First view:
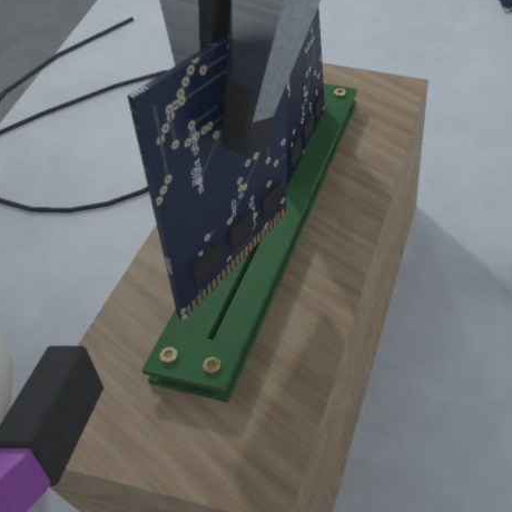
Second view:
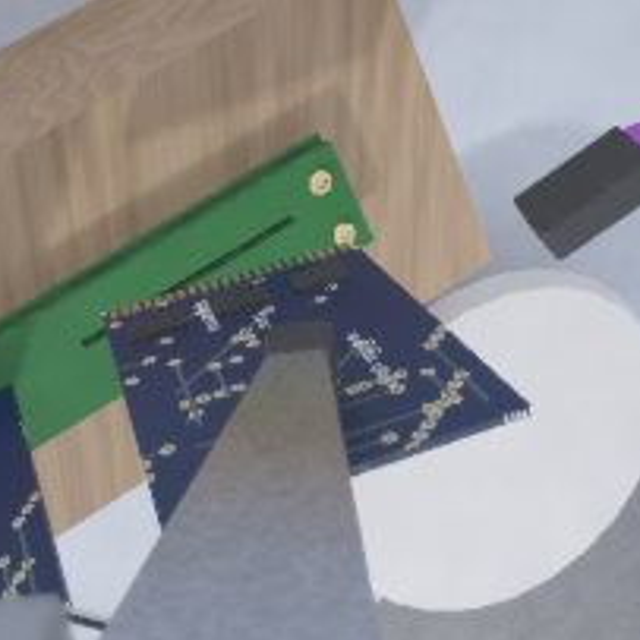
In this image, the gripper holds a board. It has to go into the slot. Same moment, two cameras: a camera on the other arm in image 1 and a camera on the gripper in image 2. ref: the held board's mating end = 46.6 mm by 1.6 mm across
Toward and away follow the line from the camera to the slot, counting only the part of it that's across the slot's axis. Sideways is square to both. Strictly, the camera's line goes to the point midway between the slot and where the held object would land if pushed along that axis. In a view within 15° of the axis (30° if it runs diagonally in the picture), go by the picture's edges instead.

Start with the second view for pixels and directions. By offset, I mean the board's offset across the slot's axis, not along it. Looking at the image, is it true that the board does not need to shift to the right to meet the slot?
Yes
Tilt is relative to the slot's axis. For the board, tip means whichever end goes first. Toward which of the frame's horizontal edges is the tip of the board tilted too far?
Toward the bottom edge
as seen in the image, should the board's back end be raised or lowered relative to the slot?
it should be lowered.
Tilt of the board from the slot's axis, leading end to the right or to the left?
right
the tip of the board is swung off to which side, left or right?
right
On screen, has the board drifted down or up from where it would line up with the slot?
Up
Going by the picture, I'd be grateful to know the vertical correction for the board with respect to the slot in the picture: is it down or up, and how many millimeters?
Down, 5.2 mm
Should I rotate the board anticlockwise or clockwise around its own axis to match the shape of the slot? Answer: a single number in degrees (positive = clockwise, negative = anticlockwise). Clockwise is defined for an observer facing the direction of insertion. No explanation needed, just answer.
-15
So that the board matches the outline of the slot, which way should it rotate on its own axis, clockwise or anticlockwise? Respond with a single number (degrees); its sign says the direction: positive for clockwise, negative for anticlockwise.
-15
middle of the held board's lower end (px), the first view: [237, 262]
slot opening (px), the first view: [241, 274]
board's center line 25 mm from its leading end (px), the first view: [231, 198]
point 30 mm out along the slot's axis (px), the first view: [224, 207]
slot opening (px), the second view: [190, 280]
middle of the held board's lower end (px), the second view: [230, 279]
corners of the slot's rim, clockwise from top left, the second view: [81, 341], [291, 214], [295, 222], [86, 348]
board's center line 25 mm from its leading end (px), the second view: [265, 332]
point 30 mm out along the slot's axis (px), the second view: [239, 346]
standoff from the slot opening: 14.1 mm
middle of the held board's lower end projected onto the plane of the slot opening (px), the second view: [208, 252]
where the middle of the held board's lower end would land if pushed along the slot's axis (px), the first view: [244, 290]
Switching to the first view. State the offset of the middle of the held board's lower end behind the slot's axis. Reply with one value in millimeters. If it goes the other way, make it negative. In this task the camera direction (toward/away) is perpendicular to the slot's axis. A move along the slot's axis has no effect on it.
-6.4
